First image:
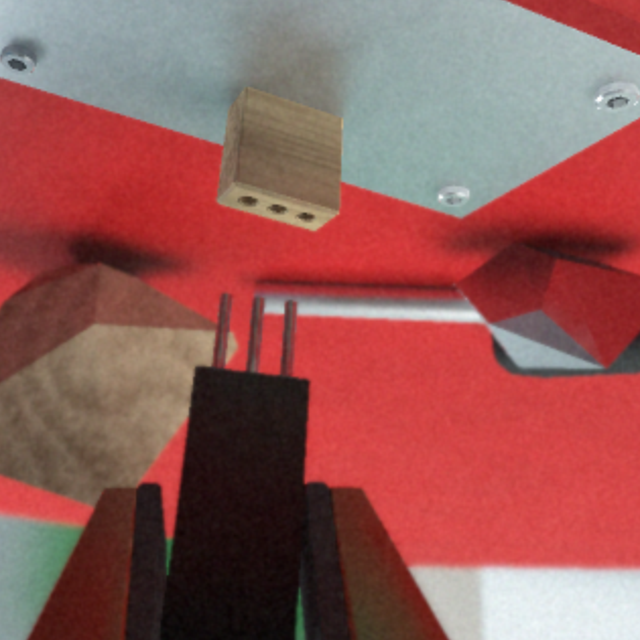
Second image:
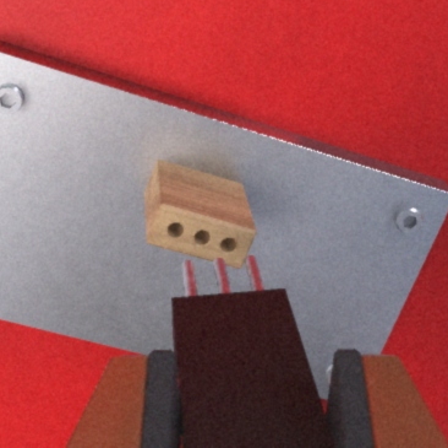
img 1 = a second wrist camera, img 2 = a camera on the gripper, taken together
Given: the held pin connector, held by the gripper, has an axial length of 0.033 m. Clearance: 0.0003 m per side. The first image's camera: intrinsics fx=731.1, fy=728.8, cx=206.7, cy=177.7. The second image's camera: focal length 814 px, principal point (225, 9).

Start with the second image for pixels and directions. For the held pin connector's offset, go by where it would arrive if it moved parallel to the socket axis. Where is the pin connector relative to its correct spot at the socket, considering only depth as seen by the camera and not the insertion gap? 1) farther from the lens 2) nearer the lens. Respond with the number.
2

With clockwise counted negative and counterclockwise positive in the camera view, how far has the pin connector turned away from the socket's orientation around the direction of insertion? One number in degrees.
+22°

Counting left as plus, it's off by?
-1.4 mm
